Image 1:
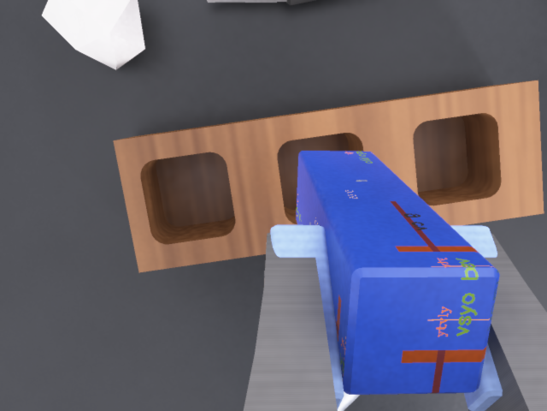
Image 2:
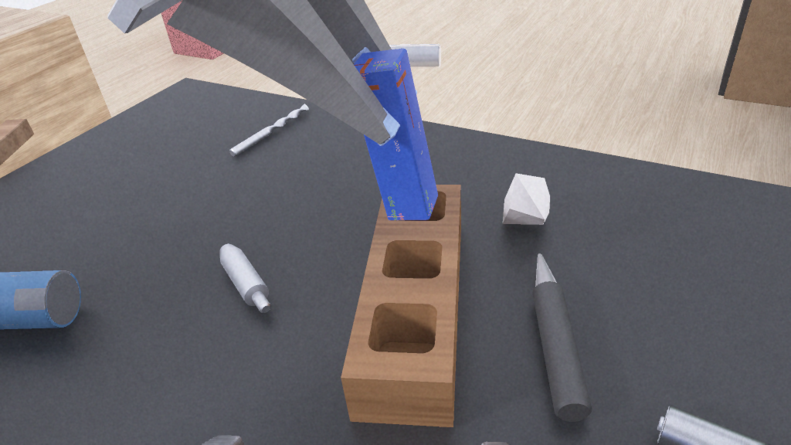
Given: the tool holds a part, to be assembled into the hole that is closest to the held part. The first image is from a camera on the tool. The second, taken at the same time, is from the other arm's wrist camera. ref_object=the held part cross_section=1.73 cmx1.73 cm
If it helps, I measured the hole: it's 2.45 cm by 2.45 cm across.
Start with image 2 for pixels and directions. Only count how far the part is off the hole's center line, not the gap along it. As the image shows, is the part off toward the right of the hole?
Yes
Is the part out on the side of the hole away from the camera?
Yes
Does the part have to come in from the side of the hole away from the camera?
Yes
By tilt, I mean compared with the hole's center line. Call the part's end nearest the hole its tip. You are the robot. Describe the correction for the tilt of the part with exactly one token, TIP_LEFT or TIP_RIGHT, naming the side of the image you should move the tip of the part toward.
TIP_LEFT
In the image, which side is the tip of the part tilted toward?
Right
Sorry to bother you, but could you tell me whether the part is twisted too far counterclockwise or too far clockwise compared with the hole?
Clockwise
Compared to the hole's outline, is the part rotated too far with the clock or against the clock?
with
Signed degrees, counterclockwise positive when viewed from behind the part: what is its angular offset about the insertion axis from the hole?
-9.0
